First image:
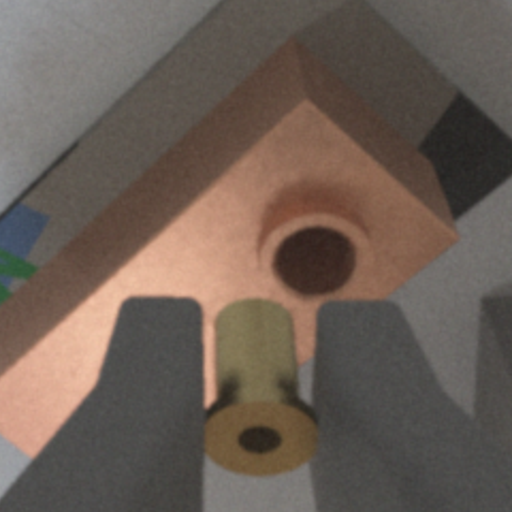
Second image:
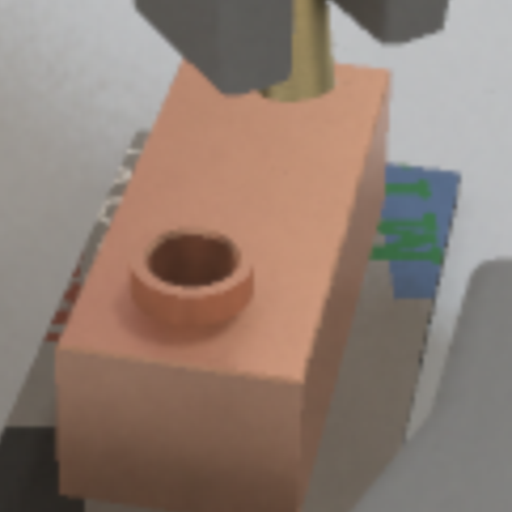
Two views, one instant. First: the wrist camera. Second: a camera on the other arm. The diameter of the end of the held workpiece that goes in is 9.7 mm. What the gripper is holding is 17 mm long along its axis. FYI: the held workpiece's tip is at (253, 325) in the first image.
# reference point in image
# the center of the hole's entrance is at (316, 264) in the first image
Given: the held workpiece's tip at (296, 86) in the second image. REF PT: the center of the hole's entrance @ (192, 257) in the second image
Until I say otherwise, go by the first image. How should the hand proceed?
Tilt the held workpiece's tail end 2.5° right and 12.7° toward the camera, pivoting on its tip. Shift the held workpiece 9.1 mm right and 8.8 mm away from the camera. Then guide it straight in.
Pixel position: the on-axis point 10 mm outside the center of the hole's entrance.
(323, 302)
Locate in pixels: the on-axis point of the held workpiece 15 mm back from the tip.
(258, 423)
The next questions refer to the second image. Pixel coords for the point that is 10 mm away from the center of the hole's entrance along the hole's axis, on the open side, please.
(192, 193)
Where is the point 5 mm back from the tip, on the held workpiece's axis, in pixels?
(293, 48)
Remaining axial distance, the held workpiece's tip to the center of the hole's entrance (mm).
26.8 mm
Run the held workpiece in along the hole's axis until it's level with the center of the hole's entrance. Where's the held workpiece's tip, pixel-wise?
(289, 261)
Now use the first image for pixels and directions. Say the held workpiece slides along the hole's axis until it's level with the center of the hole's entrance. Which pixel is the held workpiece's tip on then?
(243, 218)
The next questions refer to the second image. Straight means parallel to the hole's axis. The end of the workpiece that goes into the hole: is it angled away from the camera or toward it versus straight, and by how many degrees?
Toward the camera, 11.2°
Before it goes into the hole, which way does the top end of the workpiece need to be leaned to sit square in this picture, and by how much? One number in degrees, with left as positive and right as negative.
-6.6°
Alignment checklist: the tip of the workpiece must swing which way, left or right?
left
